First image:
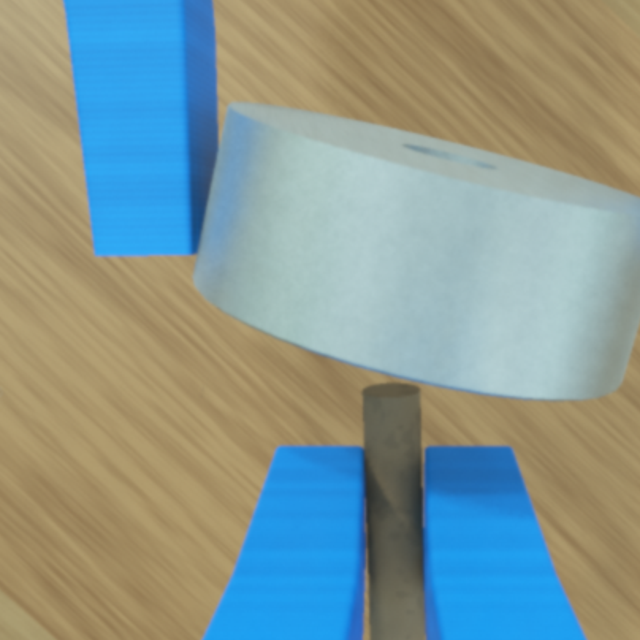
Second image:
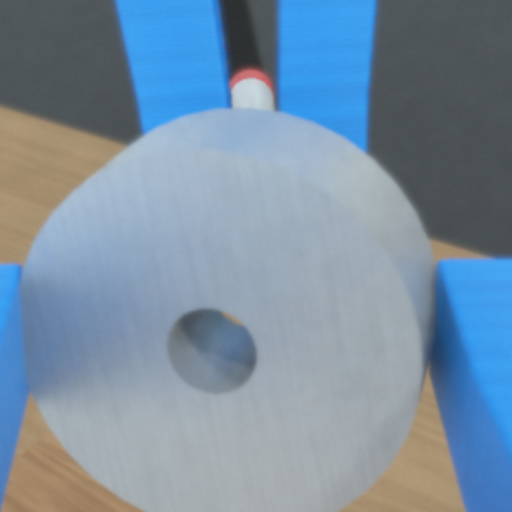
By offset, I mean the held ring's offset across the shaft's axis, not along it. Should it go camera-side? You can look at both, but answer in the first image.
No.
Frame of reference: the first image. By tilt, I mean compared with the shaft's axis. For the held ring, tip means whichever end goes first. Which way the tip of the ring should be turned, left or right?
It should be turned to the right.
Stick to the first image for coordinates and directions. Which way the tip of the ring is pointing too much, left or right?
It points too much to the left.
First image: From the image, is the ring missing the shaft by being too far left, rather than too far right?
No
